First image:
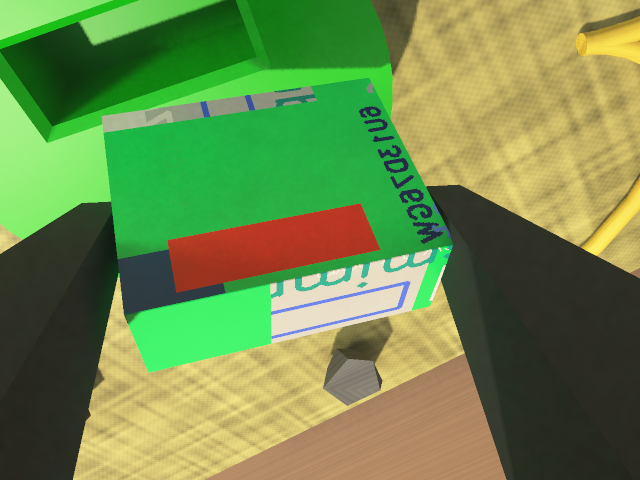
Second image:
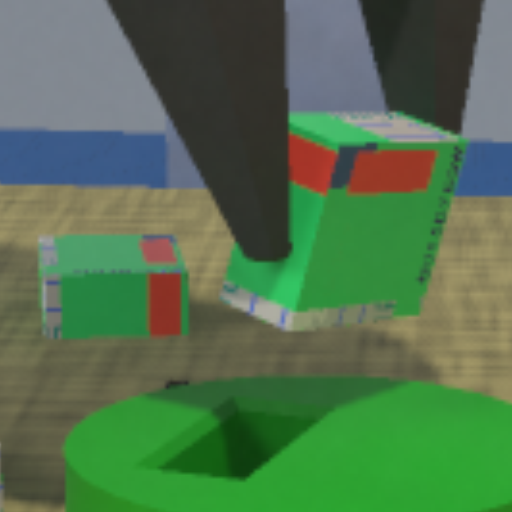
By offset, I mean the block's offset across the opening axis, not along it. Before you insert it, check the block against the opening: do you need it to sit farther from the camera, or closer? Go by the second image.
Closer
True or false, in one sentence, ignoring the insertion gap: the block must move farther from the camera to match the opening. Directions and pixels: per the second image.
False, it must not move farther from the camera.
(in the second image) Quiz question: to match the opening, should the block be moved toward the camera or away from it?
Toward it
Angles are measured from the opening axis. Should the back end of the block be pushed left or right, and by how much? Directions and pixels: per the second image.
Left, 14°
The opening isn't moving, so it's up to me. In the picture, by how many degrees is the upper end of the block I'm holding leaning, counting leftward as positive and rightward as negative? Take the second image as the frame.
-14°
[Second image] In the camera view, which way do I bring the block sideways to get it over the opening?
To the left
